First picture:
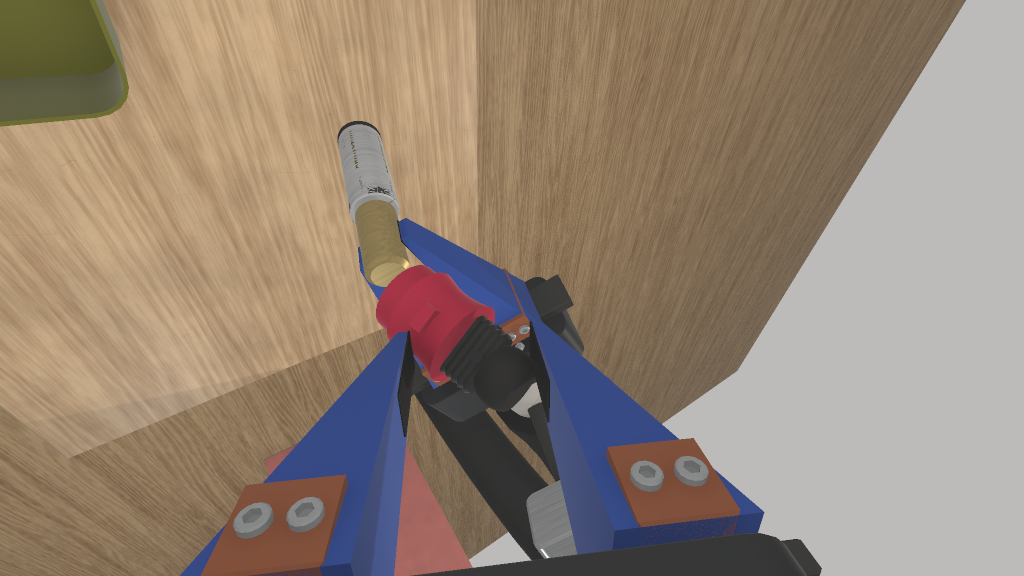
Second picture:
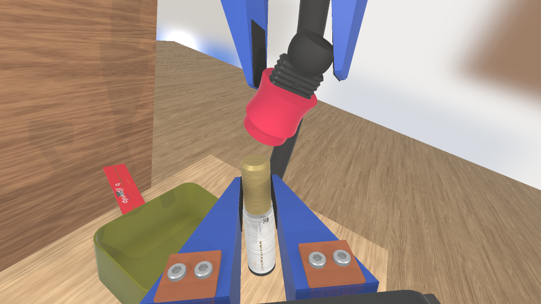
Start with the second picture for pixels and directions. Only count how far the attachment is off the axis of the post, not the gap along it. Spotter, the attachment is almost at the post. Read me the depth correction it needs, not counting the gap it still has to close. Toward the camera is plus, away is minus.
+4.0 mm
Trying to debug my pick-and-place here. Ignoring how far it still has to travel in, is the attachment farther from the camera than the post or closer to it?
Farther
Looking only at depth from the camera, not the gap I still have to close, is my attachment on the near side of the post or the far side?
It's on the far side.
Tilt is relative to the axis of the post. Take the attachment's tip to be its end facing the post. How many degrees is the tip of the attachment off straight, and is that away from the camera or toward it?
16°, away from the camera
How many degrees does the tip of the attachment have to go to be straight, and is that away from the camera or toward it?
16°, toward the camera
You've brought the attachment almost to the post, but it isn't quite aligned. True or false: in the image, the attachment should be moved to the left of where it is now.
True
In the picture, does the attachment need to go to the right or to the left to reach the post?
It needs to go to the left.
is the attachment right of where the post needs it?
yes
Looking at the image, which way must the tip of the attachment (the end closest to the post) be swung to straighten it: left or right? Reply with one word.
right
